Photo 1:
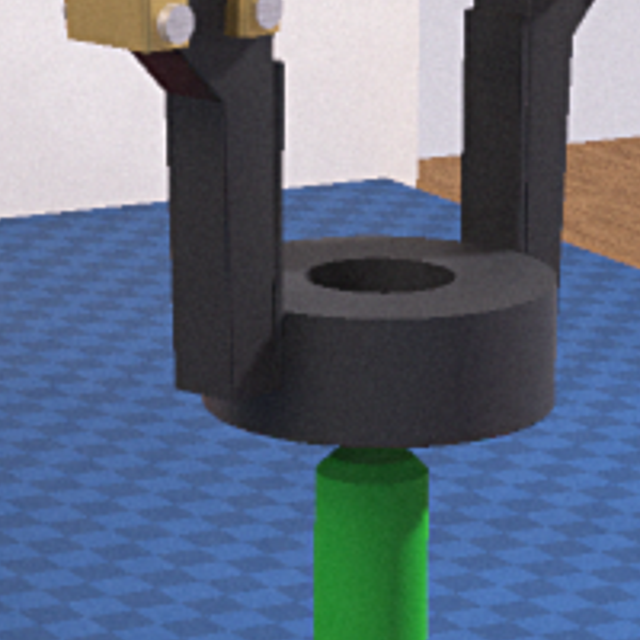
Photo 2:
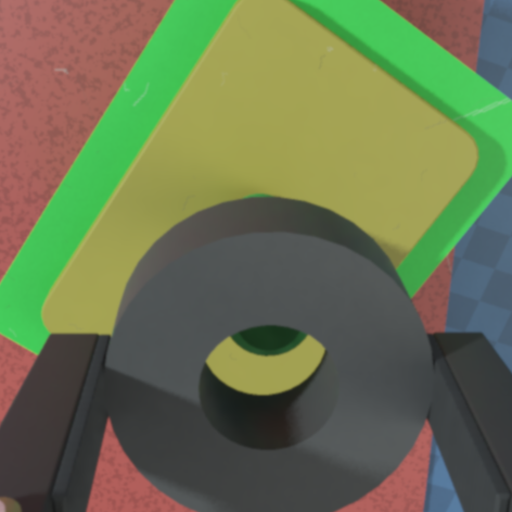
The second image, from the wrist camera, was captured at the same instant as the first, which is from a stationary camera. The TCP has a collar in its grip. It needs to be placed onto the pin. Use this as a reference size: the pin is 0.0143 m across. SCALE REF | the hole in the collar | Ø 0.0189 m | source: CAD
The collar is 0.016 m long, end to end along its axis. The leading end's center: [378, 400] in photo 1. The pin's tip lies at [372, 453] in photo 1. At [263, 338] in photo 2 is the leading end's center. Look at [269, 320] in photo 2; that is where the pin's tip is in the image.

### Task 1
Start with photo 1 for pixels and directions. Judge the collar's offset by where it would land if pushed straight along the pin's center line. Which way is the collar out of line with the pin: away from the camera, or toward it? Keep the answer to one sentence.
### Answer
It is out of line away from the camera.

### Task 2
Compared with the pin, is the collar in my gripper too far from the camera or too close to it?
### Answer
It's too far from the camera.
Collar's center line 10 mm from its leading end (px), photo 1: [379, 323]
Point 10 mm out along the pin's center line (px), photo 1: [373, 376]
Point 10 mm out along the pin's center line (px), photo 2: [272, 348]
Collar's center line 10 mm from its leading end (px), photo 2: [266, 368]
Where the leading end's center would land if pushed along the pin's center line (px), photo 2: [262, 321]
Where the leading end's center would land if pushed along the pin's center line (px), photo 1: [378, 452]
